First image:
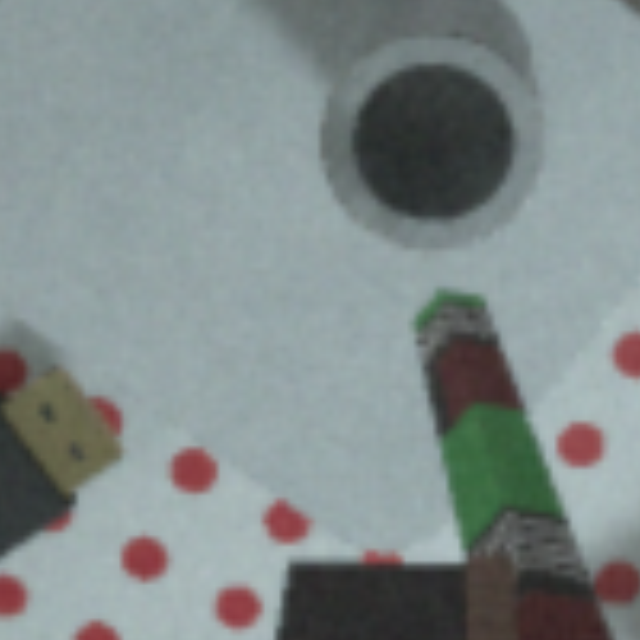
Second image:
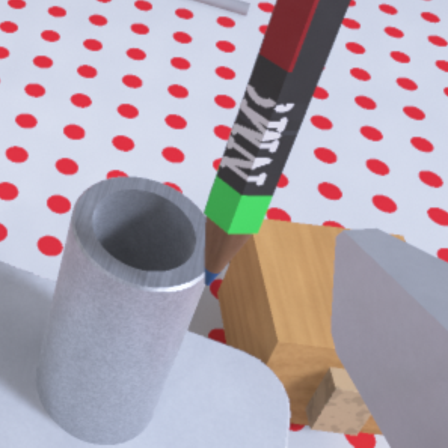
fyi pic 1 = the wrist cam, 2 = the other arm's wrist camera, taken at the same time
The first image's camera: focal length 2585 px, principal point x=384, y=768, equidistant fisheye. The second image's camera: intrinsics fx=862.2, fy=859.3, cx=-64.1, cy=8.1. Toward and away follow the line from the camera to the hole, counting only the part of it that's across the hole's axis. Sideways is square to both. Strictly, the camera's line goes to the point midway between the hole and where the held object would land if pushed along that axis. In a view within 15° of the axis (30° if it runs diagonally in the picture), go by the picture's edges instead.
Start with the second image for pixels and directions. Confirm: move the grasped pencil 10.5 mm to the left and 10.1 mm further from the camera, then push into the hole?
Not yet. Swing the grasped pencil's rear end 5 degrees nearer to the camera, pivoting on its leading end. Then make that move, and guide it straight in.
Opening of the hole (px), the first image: x=433, y=142
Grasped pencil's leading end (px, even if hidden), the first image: x=447, y=303
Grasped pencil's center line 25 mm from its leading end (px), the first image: x=462, y=354
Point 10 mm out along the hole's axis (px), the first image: x=433, y=163
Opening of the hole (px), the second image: x=143, y=228
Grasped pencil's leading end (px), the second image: x=207, y=283
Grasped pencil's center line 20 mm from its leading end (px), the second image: x=248, y=172
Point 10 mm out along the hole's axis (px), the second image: x=157, y=183
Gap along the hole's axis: 5.8 mm
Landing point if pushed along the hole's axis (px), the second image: x=196, y=308
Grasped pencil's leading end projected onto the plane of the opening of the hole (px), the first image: x=447, y=288
